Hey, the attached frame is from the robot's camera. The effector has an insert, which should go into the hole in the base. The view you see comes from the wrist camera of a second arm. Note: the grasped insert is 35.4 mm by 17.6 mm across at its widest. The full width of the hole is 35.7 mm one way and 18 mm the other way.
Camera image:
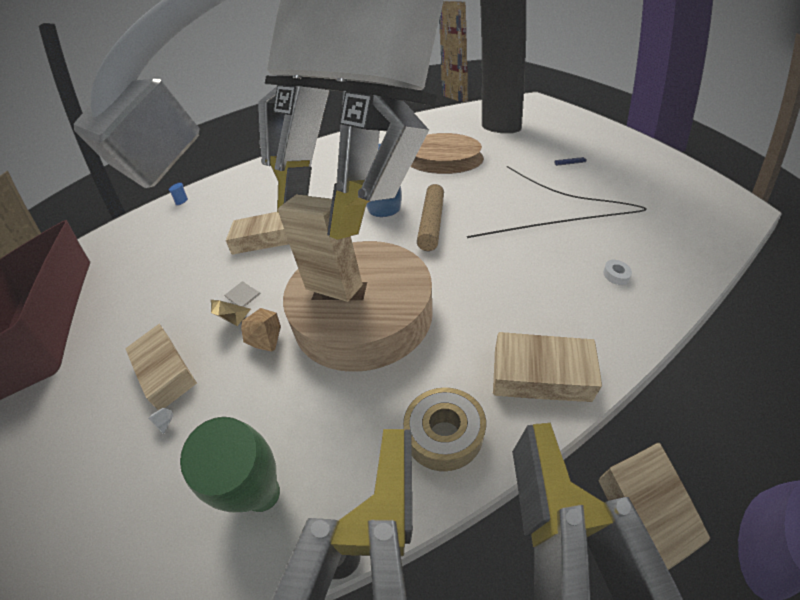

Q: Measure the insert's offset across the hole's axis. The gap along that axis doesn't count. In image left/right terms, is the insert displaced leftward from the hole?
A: Yes

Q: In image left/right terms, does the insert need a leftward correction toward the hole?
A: No

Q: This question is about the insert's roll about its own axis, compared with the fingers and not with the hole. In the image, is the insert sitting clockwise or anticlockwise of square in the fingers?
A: anticlockwise

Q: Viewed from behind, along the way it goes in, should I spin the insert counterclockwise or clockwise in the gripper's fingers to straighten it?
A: clockwise

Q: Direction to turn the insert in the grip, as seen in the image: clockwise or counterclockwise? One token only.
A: clockwise

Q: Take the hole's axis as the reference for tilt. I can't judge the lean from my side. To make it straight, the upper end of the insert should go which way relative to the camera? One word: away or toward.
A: toward

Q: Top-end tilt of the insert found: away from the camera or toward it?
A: The top end is tilted 3° away from the camera.

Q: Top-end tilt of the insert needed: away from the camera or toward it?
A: The top end needs tilting 3° toward the camera.

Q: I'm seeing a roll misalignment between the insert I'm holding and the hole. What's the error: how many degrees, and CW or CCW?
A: 23° CW

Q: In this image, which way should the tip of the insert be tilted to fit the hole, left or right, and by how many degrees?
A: Left, 2 degrees

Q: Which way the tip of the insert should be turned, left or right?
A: It should be turned to the left.
